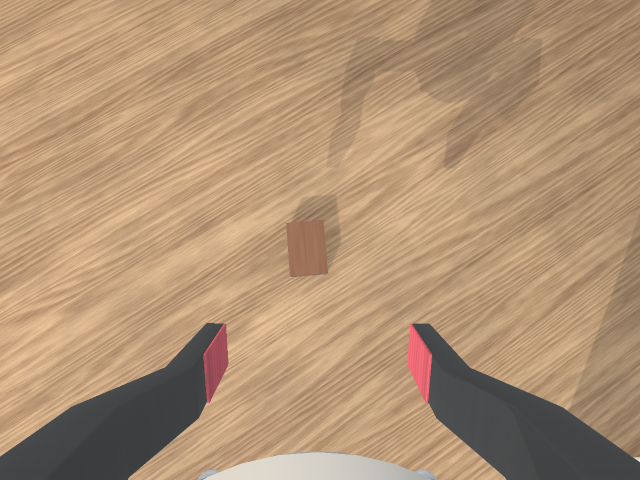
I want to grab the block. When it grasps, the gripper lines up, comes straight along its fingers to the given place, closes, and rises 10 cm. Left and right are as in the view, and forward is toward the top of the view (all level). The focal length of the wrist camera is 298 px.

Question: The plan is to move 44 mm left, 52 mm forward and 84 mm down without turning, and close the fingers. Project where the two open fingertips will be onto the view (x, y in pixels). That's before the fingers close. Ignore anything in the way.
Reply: (204, 247) and (308, 247)

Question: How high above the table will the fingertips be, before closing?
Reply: 8 mm

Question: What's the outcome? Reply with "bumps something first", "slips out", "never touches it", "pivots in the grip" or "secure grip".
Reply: bumps something first
